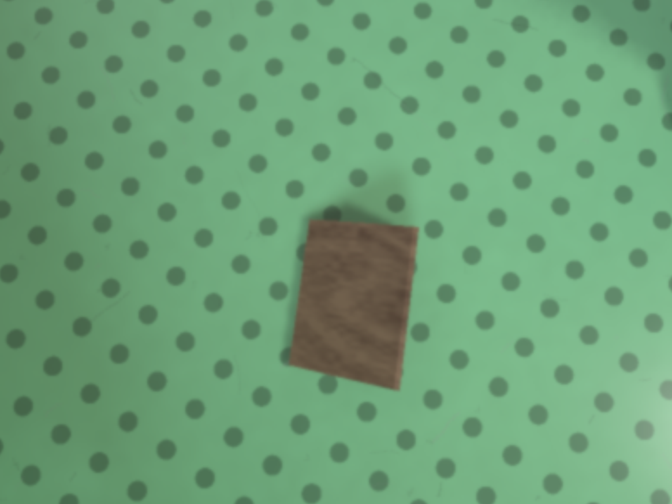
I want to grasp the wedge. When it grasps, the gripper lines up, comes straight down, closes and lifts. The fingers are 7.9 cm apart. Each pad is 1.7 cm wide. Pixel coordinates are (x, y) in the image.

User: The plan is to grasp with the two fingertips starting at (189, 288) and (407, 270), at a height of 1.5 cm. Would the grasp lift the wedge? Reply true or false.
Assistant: false
